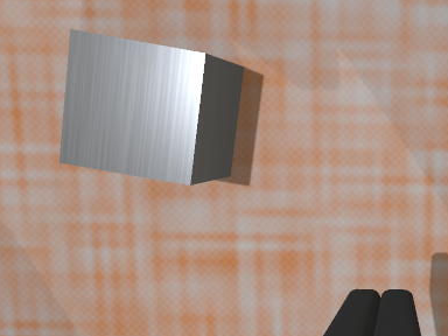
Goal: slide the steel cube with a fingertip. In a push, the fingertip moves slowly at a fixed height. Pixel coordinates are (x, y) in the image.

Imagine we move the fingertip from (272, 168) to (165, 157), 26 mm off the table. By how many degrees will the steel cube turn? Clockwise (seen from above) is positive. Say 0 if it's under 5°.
28
